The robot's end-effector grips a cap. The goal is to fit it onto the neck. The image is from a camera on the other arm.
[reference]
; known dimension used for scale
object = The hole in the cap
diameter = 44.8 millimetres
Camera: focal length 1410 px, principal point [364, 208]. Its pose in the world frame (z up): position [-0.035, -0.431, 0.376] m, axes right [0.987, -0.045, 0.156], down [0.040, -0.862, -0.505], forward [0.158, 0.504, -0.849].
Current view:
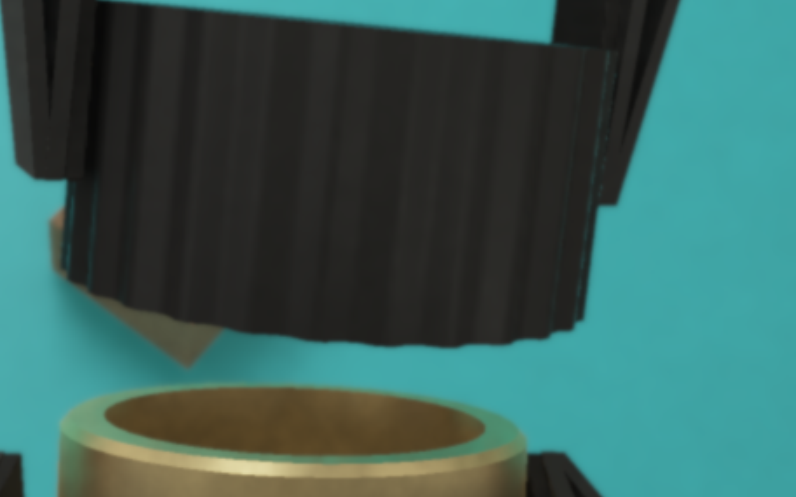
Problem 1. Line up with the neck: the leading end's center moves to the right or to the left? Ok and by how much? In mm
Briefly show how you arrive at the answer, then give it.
Leading end at [324, 282], neck at [296, 417]
Gap along the axis ≈ 12.6 mm
Pushed straight on, it lands at [318, 413]
Its miss has a component of 22.3 px to the right
Scale that way ≈ 10.48 px/mm
Offset = 22.3 / 10.48 = 2.1 mm
Answer: 2.1 mm left

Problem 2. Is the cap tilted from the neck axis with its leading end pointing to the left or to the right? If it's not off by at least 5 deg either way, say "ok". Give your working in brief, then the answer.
Leading end at [324, 282]
20 mm back along its center line: [344, 75]
If it were straight, that would be at [333, 74]
The difference has a component of 11.0 px to the right
At about 10.53 px/mm, that's 11.0 / 10.53 = 1.0 mm
Its back end leans asin(1.0 / 20) = 3° that way, so its leading end points to the left
Answer: ok

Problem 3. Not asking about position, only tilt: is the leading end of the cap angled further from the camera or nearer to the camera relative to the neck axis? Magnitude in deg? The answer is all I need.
6 deg further

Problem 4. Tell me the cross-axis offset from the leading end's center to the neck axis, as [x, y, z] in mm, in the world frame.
[-2.4, -1.3, 2.0]

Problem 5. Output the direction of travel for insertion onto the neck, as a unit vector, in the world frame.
[0.00, -0.85, -0.53]

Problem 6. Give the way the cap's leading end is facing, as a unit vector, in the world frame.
[-0.04, -0.78, -0.63]
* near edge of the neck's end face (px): [291, 463]
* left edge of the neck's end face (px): [73, 408]
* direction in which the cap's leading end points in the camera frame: [-0.10, 0.99, 0.14]
